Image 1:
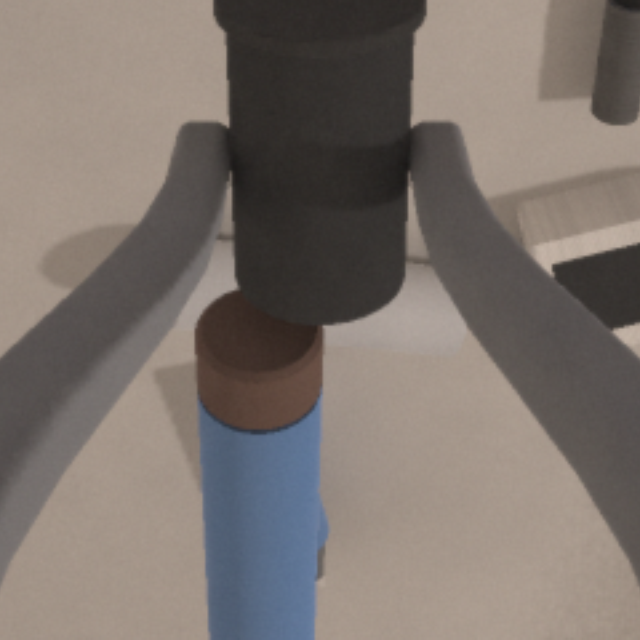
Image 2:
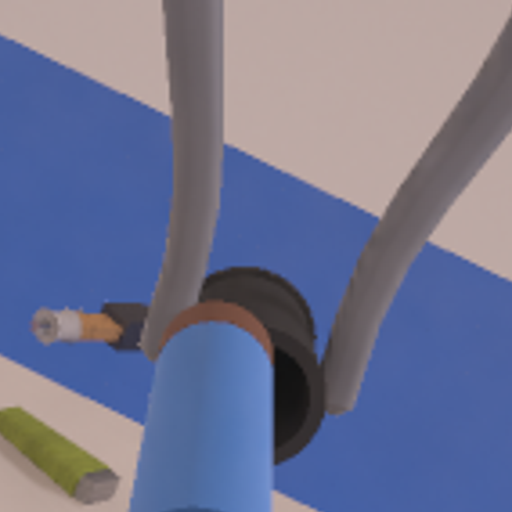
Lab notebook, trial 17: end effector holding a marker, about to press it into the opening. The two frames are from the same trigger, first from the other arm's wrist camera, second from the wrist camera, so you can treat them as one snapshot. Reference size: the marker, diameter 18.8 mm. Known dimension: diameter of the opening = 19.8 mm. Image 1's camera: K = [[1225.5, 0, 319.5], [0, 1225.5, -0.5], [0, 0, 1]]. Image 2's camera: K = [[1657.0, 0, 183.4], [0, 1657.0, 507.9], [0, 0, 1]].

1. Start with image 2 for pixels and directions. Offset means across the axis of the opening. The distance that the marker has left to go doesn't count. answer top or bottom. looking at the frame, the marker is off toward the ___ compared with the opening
top

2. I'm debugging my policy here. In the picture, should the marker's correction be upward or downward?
Downward

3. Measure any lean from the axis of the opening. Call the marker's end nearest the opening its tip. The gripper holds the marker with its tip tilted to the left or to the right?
The tip is tilted to the right.

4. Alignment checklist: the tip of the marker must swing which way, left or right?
left

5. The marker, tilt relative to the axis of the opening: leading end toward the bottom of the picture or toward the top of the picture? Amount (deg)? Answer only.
Up, 5 deg

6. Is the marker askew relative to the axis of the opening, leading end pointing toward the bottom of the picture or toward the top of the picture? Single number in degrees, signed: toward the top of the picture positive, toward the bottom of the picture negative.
+5
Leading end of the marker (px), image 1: (259, 327)
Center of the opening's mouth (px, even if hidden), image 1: (319, 267)
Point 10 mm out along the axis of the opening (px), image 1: (319, 320)
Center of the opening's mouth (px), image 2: (252, 398)
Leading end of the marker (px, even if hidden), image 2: (215, 353)
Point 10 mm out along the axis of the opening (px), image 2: (254, 415)
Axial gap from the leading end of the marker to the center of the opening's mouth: 5 mm
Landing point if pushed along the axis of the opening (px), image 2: (215, 346)
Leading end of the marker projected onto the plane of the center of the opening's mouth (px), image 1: (258, 298)
